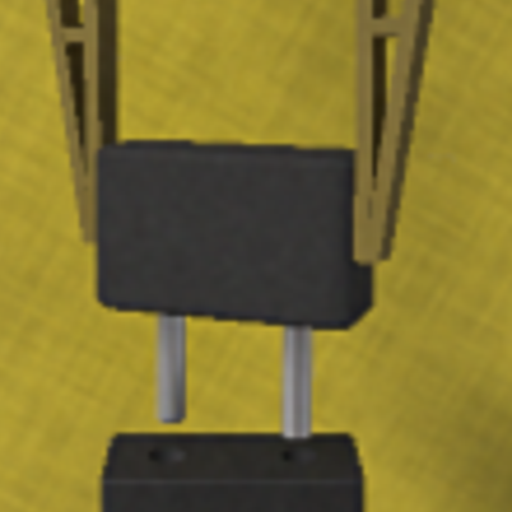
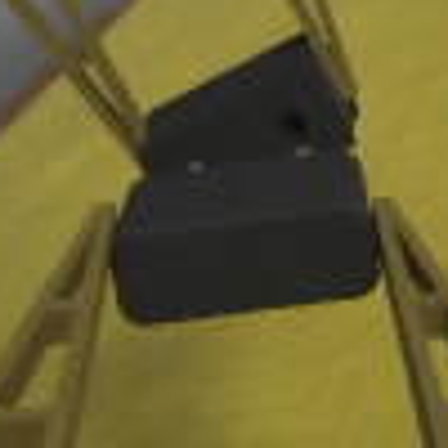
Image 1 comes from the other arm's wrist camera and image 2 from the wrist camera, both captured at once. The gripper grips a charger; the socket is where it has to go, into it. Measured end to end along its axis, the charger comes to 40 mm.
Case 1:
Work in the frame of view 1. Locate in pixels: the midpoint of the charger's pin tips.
(232, 427)

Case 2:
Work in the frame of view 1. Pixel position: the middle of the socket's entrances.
(232, 455)

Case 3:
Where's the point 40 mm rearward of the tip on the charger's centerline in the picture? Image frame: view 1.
(234, 150)

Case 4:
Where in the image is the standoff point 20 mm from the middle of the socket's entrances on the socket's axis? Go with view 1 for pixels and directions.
(232, 321)

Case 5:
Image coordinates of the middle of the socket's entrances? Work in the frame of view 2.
(245, 149)

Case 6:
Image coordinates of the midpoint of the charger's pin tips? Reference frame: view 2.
(250, 165)

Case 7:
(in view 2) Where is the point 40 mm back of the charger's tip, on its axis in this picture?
(243, 266)

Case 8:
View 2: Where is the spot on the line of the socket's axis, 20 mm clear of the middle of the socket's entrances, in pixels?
(240, 186)

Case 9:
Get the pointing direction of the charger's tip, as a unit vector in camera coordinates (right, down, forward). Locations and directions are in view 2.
[0.05, -0.15, 0.99]

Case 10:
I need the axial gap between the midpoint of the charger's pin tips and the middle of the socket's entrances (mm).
3 mm

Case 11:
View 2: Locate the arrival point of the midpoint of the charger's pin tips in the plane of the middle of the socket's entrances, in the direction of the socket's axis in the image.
(251, 159)

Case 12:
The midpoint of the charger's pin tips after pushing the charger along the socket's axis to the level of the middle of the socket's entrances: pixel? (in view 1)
(232, 449)

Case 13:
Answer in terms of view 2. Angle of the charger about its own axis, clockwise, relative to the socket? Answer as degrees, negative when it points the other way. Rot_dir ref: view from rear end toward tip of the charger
19.5

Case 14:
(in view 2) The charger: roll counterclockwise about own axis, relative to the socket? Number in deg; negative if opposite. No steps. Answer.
-19.5

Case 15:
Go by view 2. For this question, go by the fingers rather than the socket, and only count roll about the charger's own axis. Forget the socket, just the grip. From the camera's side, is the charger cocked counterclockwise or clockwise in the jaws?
counterclockwise

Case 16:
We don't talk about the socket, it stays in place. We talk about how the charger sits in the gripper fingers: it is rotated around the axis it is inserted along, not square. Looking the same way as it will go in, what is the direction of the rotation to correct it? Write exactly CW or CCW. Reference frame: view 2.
CW

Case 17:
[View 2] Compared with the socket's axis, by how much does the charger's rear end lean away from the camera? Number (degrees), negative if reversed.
2.4

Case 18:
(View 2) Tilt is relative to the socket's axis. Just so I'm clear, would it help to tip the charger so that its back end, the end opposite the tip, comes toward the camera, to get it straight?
Yes

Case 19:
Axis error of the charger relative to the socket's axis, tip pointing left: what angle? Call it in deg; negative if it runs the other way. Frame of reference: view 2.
1.3

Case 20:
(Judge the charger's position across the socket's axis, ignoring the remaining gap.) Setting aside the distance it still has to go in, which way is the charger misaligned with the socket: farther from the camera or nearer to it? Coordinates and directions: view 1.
Farther
